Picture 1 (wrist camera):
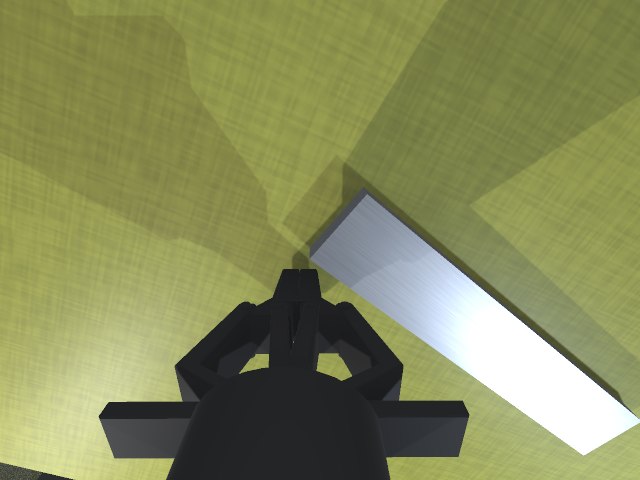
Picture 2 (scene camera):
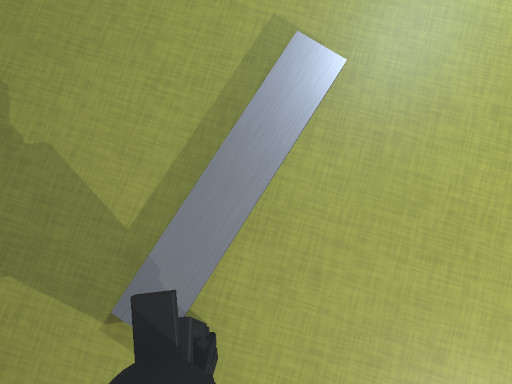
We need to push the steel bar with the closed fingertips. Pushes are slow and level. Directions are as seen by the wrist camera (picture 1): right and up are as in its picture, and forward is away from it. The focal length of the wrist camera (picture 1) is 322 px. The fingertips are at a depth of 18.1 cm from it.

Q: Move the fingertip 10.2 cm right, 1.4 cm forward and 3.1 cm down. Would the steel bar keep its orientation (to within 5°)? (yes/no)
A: no

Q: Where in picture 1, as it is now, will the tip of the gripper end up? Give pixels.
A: [470, 336]

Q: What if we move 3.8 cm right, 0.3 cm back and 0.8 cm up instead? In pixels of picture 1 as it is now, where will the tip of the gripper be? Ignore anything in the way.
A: [368, 273]

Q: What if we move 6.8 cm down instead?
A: [300, 409]
